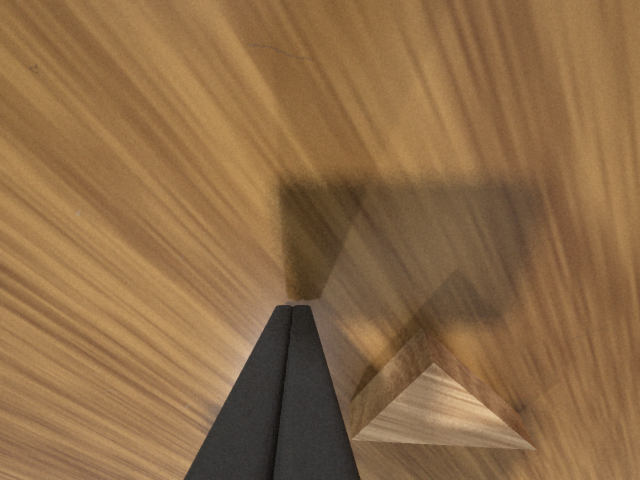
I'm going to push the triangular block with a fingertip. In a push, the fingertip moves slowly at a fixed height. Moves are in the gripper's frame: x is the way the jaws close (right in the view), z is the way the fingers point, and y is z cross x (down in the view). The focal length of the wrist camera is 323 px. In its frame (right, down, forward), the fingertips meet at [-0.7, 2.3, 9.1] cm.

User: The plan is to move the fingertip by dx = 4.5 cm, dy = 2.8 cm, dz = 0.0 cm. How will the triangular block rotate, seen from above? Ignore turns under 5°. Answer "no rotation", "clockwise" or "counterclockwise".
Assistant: clockwise
